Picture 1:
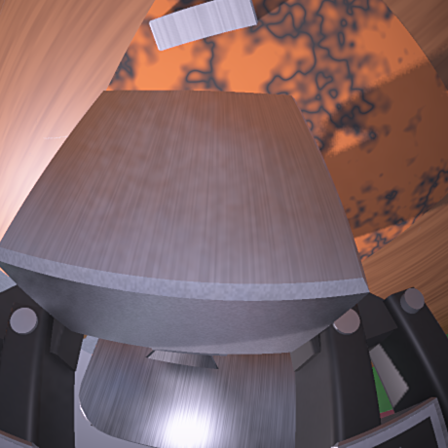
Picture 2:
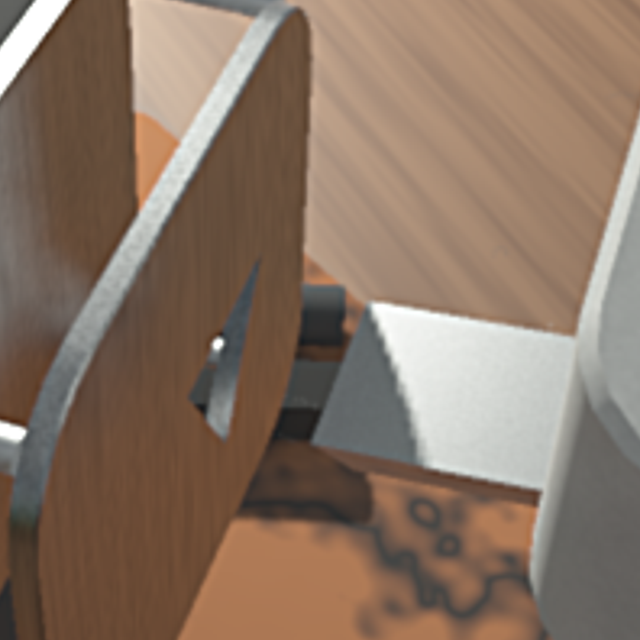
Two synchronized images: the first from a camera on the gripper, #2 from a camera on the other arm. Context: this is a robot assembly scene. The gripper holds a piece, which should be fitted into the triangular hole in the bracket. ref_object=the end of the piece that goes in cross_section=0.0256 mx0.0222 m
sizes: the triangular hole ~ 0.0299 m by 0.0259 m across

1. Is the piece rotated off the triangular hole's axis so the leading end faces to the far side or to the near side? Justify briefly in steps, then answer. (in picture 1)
If it were straight, the piece would be seen about 21° from end-on
It's seen about 14° from end-on
Its tail end leans 21 - 14 = 7° to the near side, so its leading end points to the far side
Answer: far side

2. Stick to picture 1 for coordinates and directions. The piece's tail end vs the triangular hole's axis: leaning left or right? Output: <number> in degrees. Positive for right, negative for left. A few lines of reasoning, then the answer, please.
Leading end at [191, 334]
50 mm back along its center line: [189, 275]
If it were straight, that would be at [194, 252]
The difference has a component of 4.7 px left
At about 4.81 px/mm, that's 4.7 / 4.81 = 1.0 mm
Its tail end leans asin(1.0 / 50) = 1° that way, so its leading end points right
Answer: -1

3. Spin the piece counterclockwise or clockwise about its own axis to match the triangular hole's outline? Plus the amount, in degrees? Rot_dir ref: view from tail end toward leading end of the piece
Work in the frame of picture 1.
clockwise, 4°

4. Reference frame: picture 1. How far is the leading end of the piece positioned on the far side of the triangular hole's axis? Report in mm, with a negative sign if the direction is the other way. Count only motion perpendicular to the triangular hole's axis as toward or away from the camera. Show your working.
Picture 1: leading end at [191, 334], triangular hole at [185, 346]
Picture 2: leading end at [344, 404], triangular hole at [225, 363]
Let g be the gap along the axis, d the offset away from picture 1's camera, and s the offset to the right in picture 1
s ≈ 2.3 mm
In picture 1 it looks 4.2 mm out along the axis: 0.32 g + 0.95 d - 0.03 s = 4.2
In picture 2 it looks 17.4 mm out along the axis: 0.97 g + 0.2 d - 0.12 s = 17.4
Solving: g = 18.6 mm, d = -1.8 mm
Answer: -1.8

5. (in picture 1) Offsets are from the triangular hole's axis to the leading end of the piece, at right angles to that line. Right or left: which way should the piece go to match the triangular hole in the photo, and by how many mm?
Left, 2.3 mm
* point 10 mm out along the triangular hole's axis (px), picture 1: [185, 338]
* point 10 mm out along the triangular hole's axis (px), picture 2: [292, 382]
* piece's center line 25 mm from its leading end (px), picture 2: [523, 439]
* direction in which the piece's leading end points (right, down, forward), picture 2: [-0.93, -0.14, 0.33]
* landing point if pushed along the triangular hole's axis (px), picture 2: [219, 370]
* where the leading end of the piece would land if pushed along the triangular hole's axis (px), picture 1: [190, 349]
